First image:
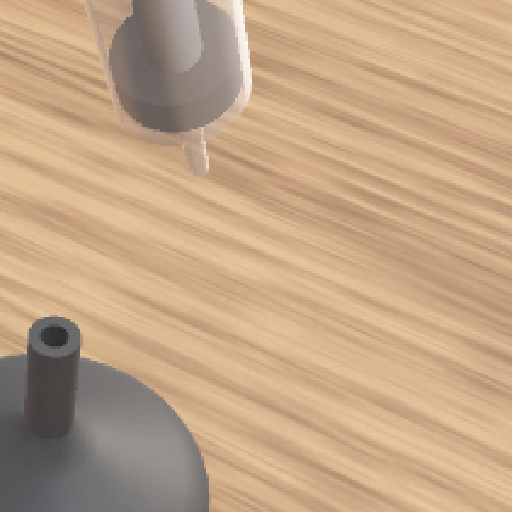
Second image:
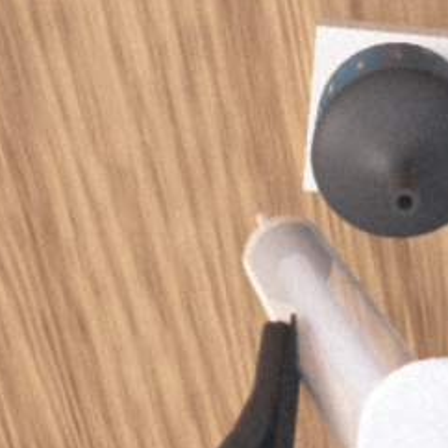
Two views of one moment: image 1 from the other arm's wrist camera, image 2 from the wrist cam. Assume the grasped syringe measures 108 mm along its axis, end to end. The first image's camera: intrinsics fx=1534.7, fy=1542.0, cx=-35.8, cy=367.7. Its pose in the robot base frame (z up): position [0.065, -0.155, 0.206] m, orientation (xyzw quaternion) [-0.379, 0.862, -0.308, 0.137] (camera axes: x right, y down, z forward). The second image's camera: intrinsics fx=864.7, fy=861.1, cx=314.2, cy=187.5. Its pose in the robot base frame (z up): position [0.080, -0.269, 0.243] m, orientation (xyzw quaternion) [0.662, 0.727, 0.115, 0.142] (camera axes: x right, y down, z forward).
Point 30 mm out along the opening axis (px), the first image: [65, 167]
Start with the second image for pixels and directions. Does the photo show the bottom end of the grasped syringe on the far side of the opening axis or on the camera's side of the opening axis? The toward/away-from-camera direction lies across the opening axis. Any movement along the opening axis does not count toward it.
Far side
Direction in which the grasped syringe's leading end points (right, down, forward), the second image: [-0.29, -0.35, 0.89]
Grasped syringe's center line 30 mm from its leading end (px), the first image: [171, 39]
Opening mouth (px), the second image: [404, 202]
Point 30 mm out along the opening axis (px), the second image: [411, 256]
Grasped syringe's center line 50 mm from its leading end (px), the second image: [328, 323]
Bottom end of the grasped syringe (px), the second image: [262, 217]
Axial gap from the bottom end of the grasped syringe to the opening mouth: 5.5 mm
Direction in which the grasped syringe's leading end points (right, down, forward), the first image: [0.24, 0.41, 0.88]
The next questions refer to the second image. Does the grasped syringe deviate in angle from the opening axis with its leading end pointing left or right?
Left
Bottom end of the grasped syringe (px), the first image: [198, 168]
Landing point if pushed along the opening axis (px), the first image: [193, 196]
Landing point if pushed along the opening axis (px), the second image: [264, 208]
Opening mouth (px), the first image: [54, 336]
